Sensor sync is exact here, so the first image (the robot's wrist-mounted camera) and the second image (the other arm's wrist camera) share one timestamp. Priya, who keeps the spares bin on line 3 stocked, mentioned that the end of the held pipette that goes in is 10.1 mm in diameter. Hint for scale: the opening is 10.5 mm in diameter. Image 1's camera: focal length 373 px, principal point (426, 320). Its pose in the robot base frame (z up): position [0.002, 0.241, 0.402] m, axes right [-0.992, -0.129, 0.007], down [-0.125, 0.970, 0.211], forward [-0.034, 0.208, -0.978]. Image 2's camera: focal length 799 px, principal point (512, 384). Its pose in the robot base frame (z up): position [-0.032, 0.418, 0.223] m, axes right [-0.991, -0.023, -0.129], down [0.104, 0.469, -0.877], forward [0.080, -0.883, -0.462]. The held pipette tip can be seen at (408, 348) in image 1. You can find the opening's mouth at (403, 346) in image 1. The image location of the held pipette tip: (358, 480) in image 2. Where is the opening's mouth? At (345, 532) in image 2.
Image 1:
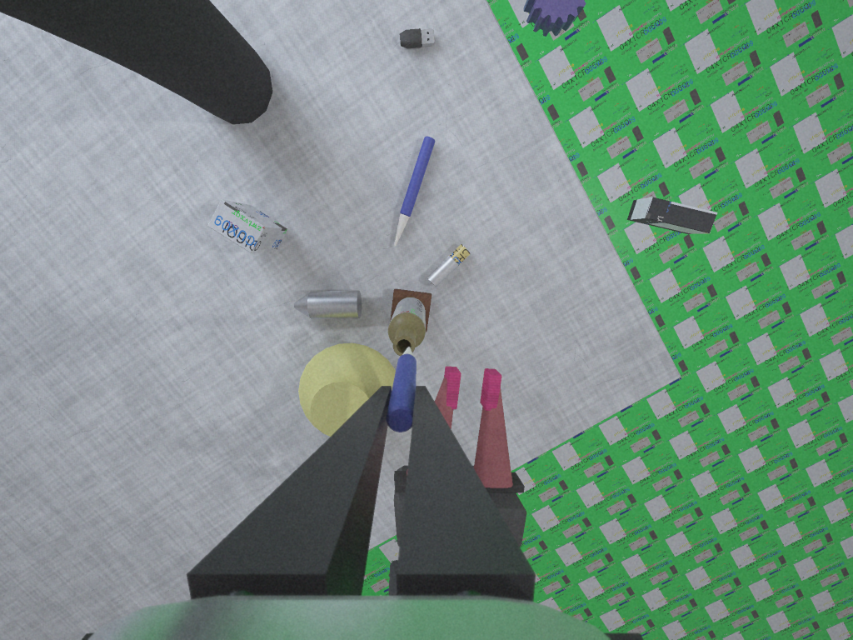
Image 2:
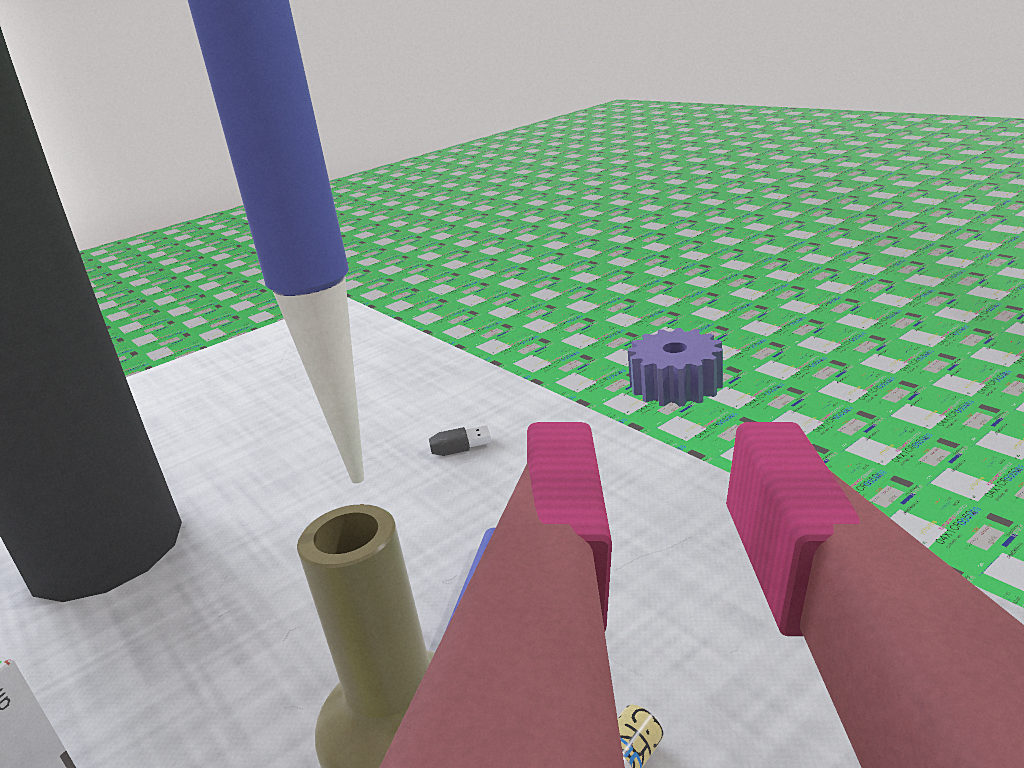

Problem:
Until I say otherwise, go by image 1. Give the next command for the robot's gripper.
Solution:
Shift the held pipette 0.4 cm left and 0.2 cm farther from the camera. Then push it straight in.
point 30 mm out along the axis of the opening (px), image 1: (401, 359)
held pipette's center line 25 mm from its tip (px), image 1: (407, 358)
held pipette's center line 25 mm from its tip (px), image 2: (321, 333)
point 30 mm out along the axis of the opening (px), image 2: (298, 366)
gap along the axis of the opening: 0.9 cm
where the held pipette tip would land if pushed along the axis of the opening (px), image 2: (369, 524)
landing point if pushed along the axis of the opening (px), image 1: (409, 344)
